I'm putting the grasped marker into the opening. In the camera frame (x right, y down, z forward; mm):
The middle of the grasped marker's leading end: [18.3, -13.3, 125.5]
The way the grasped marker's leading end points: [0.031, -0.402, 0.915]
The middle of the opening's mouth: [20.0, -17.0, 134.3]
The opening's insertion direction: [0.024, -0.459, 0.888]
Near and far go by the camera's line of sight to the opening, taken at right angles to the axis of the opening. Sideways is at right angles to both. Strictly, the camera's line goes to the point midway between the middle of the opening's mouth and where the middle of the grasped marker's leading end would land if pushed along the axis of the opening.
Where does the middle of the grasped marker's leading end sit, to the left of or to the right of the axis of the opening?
Left
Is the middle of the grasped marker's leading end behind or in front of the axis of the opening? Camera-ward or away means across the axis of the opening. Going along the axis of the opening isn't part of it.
In front
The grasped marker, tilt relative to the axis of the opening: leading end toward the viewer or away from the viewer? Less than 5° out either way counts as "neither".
neither
